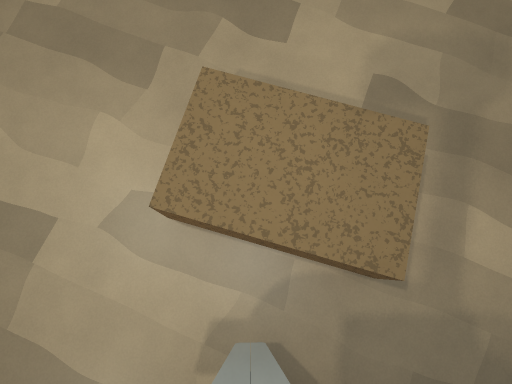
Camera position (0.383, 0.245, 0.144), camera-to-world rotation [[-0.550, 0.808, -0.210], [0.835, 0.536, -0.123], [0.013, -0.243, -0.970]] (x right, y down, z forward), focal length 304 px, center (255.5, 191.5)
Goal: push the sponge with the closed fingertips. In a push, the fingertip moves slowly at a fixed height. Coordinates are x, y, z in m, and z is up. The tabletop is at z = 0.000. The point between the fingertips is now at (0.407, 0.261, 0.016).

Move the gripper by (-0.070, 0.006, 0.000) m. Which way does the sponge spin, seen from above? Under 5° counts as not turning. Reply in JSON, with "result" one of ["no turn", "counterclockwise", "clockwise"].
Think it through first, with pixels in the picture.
The push goes from (250, 345) to (351, 204).
In the picture, it goes mostly up.
The center of mass is at (290, 174).
The push's line passes right of the center of mass.
Pushing up, right of the center of mass, turns it counterclockwise.
Answer: {"result": "counterclockwise"}
